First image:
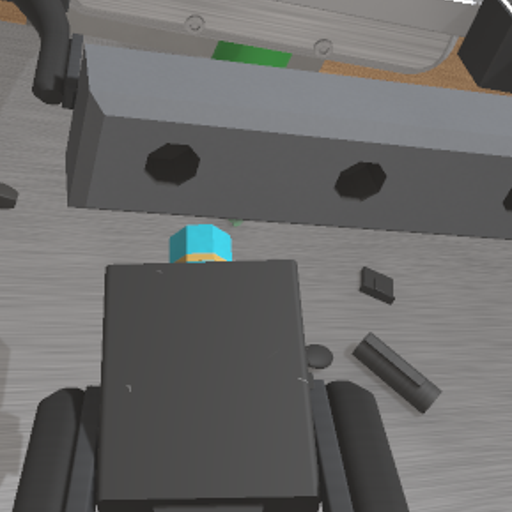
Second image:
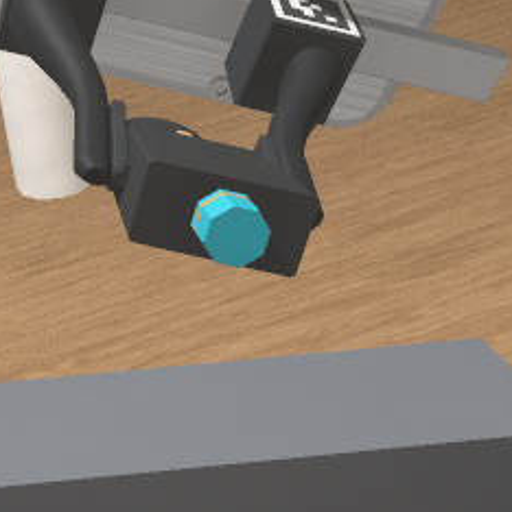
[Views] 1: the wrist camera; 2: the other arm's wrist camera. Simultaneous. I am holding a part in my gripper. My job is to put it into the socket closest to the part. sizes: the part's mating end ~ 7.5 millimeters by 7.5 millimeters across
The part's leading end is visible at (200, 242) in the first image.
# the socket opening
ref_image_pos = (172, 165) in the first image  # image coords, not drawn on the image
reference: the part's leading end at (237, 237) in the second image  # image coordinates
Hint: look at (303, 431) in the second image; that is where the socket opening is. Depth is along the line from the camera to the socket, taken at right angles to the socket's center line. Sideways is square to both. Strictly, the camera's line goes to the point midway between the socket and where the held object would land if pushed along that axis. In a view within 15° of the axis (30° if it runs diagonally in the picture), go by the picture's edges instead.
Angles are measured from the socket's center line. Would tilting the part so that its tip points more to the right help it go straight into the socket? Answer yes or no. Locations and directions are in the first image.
no

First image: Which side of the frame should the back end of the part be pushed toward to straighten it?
Right

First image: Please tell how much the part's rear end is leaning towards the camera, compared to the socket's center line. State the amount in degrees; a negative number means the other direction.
-6

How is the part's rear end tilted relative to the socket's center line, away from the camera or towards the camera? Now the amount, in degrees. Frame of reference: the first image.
6 degrees away

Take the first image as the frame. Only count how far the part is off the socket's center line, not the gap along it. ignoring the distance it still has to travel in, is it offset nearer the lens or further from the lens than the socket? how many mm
nearer the lens, 8.2 mm

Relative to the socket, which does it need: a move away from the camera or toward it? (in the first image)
away
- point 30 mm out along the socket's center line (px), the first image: (204, 312)
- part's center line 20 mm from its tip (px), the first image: (204, 389)
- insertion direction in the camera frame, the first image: [-0.14, -0.62, 0.77]
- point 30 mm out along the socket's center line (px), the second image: (207, 282)
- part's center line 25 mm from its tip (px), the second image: (194, 183)
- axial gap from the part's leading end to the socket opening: 25.9 mm
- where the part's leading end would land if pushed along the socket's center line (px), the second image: (330, 358)
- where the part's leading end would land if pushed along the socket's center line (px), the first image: (171, 122)
